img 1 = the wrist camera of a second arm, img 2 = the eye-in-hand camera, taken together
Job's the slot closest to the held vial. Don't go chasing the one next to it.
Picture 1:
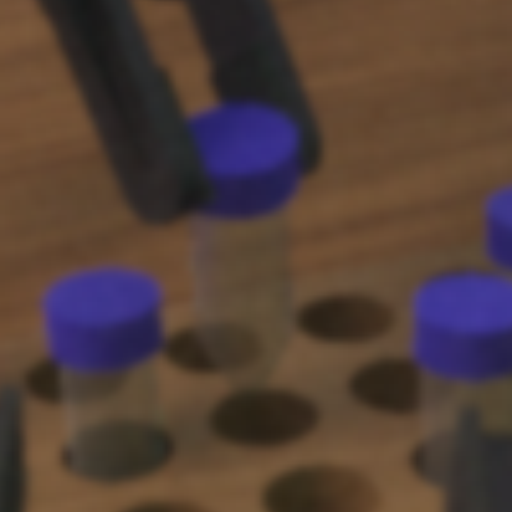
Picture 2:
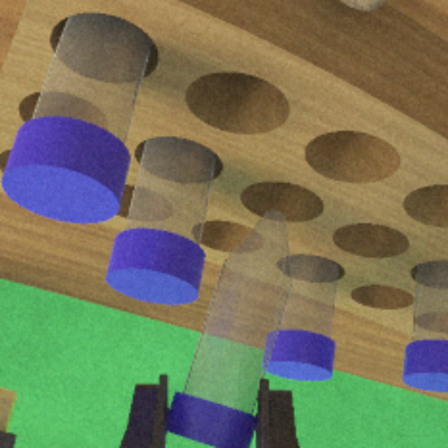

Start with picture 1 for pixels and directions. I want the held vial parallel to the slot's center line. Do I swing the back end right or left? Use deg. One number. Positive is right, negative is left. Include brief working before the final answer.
Tip at (247, 392)
50 mm back along its center line: (236, 142)
If it were straight, that would be at (232, 110)
The difference has a component of 2.0 px right
At about 6.73 px/mm, that's 2.0 / 6.73 = 0.3 mm
Its back end leans asin(0.3 / 50) = 0° that way
Answer: 0
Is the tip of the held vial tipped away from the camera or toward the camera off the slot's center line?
away
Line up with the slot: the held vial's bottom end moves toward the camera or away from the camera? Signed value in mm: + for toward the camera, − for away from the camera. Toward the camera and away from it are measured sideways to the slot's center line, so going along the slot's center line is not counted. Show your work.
Picture 1: tip at (247, 392), slot at (263, 417)
Picture 2: tip at (276, 213), slot at (282, 202)
Let g be the gap along the axis, d the offset away from picture 1's camera, and s the offset to the right in picture 1
s ≈ -2.5 mm
In picture 1 it looks 4.2 mm out along the axis: 0.84 g + 0.53 d = 4.2
In picture 2 it looks 2.5 mm out along the axis: 0.88 g - 0.32 d + 0.35 s = 2.5
Solving: g = 4.3 mm, d = 1.2 mm
Answer: 1.2
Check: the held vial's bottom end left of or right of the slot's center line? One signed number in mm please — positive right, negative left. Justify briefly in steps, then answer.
Tip at (247, 392), slot at (263, 417)
Gap along the axis ≈ 4.2 mm
Pushed straight in, it lands at (248, 413)
Its miss has a component of 15.3 px left
Scale that way ≈ 6.02 px/mm
Offset = 15.3 / 6.02 = 2.5 mm
Answer: -2.5
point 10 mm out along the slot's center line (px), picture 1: (261, 365)
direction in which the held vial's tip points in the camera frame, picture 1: [0.05, 0.74, 0.67]
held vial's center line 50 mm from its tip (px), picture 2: (206, 439)
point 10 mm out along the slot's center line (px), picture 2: (276, 243)
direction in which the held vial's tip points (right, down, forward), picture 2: [0.30, -0.95, 0.09]
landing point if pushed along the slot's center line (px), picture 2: (278, 196)
